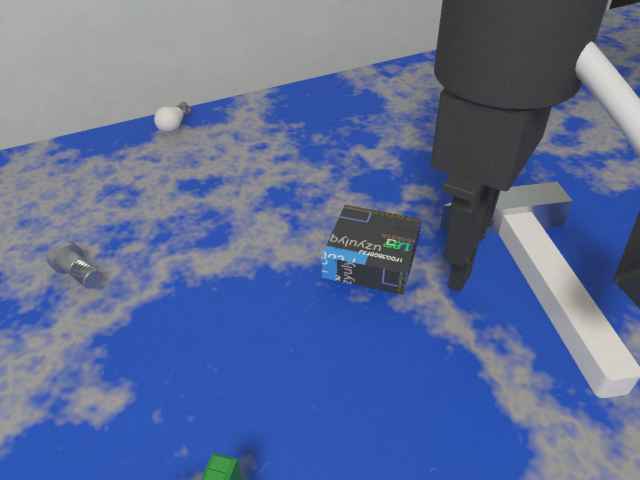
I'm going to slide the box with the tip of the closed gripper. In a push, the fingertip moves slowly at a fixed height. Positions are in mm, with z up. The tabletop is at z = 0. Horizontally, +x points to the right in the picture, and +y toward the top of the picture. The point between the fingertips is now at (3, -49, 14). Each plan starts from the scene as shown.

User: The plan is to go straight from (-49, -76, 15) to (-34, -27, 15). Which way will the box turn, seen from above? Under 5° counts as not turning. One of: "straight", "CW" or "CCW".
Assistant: CCW

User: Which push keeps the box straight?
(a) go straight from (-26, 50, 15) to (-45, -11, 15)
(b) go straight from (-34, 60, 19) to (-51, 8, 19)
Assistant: (b)

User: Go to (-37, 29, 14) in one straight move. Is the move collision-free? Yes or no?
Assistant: No

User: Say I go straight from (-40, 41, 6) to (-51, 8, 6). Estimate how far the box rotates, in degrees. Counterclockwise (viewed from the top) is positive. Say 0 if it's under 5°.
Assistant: 0

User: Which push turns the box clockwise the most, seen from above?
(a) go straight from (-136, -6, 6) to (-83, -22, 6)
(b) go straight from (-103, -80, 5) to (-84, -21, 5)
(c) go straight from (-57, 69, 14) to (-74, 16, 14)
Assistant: (b)
